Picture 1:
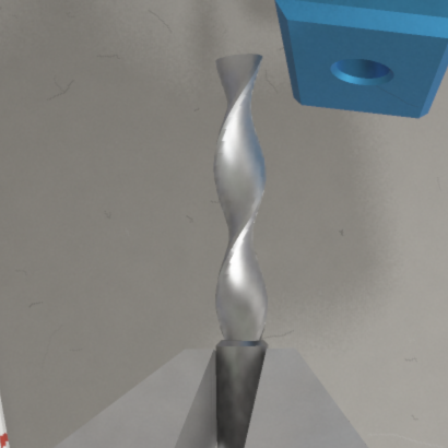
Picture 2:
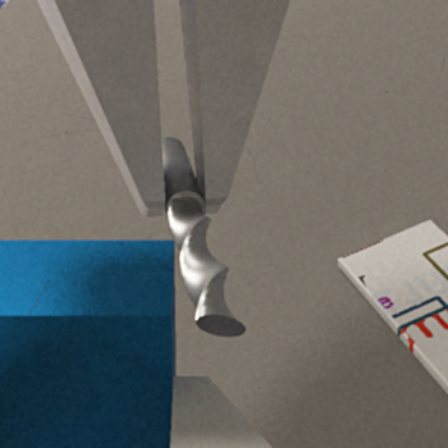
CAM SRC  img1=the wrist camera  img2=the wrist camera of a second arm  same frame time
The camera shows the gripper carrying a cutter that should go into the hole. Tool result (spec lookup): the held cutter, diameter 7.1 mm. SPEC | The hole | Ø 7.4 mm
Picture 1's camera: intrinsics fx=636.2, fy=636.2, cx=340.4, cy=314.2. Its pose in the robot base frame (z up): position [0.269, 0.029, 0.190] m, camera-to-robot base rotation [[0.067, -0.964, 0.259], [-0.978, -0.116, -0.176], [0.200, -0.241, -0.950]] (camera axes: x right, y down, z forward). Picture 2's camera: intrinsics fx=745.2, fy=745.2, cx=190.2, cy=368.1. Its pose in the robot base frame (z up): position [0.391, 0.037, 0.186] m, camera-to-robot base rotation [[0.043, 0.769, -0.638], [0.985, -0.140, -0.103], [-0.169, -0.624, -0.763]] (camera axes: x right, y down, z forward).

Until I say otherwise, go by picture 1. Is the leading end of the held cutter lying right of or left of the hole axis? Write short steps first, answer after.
Leading end at (238, 59), hole at (362, 72)
Gap along the axis ≈ 0.5 mm
Pushed straight in, it lands at (239, 55)
Its miss has a component of 124.2 px left
Scale that way ≈ 7.35 px/mm
Offset = 124.2 / 7.35 = 16.9 mm
Answer: left

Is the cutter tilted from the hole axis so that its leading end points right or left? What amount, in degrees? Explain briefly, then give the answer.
Leading end at (238, 59)
50 mm back along its center line: (243, 425)
If it were straight, that would be at (195, 425)
The difference has a component of 47.3 px right
At about 7.46 px/mm, that's 47.3 / 7.46 = 6.3 mm
Its tail end leans asin(6.3 / 50) = 7° that way, so its leading end points left
Answer: left, 7 degrees

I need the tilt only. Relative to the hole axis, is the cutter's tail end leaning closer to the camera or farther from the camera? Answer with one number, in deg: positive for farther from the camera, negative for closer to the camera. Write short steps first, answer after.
If it were straight, the cutter would be seen about 69° from end-on
It's seen about 69° from end-on
Its tail end leans 69 - 69 = 0°
Answer: 0
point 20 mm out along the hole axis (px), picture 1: (345, 216)
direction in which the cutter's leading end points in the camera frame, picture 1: [-0.01, -1.00, -0.01]
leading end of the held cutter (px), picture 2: (221, 325)
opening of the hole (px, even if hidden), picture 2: (93, 333)
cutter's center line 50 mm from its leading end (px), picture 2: (178, 187)
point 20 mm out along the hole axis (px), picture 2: (107, 261)
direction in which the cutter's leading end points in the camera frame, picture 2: [0.12, 0.57, -0.82]
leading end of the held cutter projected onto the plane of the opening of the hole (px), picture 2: (221, 327)
